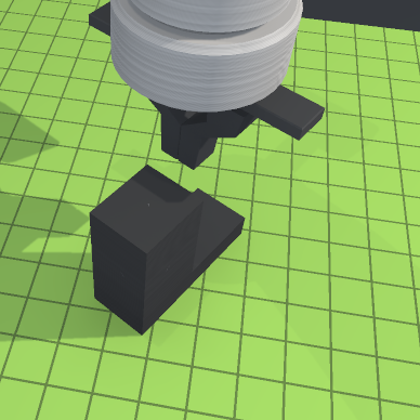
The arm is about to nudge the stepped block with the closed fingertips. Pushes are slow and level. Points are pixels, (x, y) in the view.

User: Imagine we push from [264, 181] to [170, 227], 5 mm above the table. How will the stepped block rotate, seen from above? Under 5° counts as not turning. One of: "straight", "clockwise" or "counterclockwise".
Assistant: counterclockwise
